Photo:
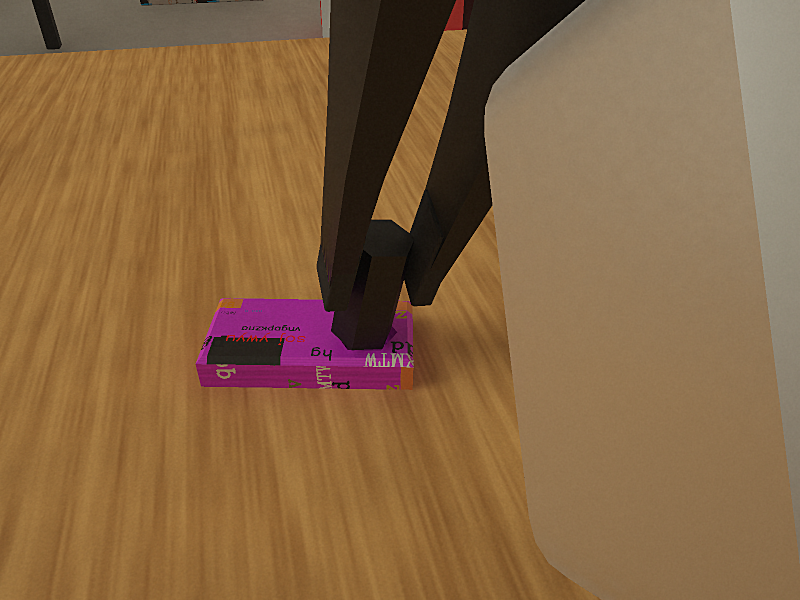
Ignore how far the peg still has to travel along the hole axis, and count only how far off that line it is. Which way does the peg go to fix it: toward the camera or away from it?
Away from the camera, 1.3 mm.

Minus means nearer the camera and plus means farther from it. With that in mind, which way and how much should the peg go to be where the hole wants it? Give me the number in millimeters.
+1.3 mm

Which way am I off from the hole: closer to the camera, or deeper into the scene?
Closer to the camera.

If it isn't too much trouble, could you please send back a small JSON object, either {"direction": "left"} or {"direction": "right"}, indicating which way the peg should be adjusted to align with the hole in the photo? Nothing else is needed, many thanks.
{"direction": "right"}

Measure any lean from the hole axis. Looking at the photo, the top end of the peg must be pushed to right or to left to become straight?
left

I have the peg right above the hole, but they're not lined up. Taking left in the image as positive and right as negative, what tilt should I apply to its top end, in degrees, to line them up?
10.4°

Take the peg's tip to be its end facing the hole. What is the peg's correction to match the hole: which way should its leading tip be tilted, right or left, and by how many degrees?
Right, 10.4 degrees

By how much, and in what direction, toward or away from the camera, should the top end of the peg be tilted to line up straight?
4.5° away from the camera

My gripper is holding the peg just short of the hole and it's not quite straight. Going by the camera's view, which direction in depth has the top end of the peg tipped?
Toward the camera

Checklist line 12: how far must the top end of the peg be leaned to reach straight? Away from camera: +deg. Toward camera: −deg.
4.5°

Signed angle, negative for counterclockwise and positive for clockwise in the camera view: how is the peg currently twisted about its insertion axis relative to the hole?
-16.0°

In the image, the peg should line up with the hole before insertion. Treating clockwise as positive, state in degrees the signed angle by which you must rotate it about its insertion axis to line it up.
+16.0°

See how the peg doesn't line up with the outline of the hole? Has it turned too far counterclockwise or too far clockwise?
counterclockwise
